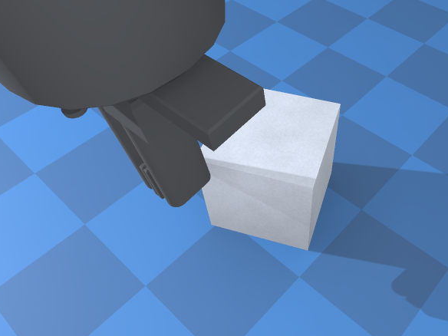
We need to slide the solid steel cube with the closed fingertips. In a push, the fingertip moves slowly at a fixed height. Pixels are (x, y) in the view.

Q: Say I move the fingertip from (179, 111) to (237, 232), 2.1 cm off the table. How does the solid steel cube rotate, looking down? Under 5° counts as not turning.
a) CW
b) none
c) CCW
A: c
